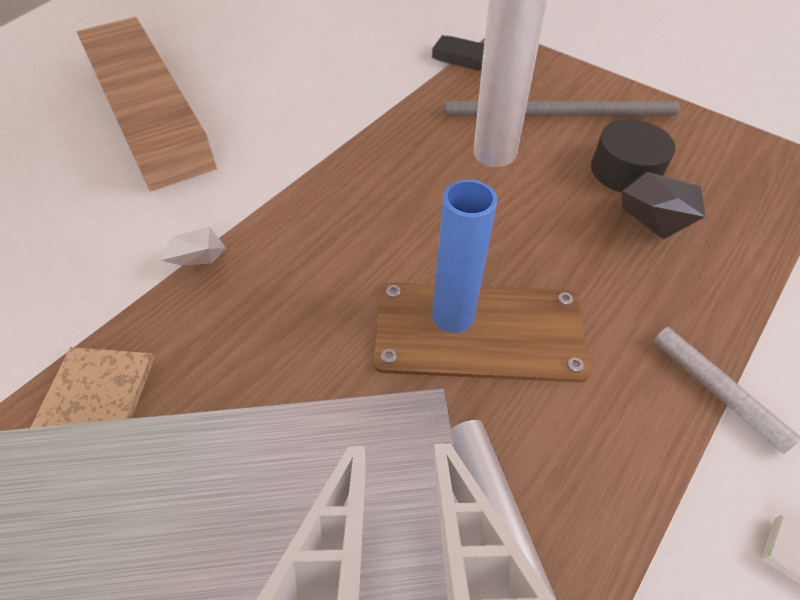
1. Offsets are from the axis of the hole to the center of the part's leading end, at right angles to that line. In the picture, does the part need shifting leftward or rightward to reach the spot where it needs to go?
It needs shifting leftward.

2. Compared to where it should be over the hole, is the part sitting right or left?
right

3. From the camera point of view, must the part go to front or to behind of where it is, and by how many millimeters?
To front, 7.5 mm

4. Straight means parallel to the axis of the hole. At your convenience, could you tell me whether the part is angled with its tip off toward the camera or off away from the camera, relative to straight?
Away
